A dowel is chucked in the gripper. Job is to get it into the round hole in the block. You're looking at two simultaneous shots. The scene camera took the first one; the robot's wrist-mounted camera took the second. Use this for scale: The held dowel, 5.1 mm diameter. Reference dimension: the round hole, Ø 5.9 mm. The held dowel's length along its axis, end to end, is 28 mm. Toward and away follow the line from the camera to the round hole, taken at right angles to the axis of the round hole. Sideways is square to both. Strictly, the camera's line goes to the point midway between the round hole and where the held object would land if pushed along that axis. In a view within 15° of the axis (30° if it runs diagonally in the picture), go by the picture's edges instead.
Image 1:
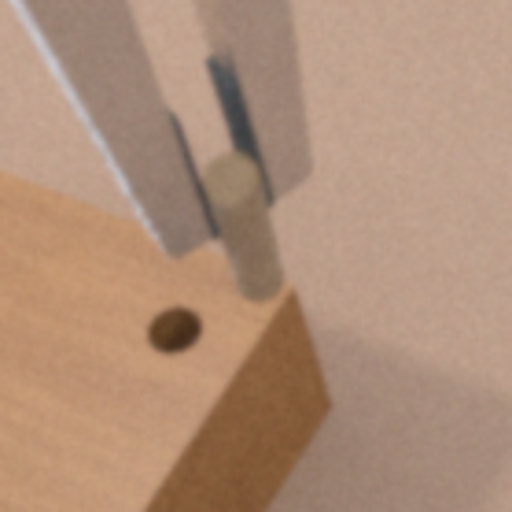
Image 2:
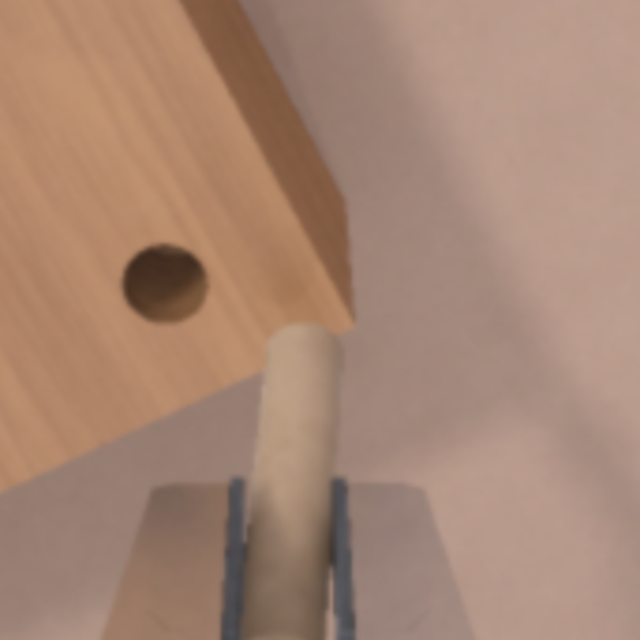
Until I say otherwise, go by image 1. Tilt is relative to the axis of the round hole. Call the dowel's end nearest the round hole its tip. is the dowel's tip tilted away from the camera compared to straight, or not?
yes
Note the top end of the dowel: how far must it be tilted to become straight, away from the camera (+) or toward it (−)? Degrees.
17°
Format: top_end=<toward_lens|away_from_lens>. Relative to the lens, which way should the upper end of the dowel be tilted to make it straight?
top_end=away_from_lens
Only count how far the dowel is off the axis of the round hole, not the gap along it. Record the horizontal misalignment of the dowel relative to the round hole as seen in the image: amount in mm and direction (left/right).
9.9 mm right
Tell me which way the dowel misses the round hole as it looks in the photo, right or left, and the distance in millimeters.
Right, 9.9 millimeters
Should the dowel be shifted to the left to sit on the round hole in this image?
Yes
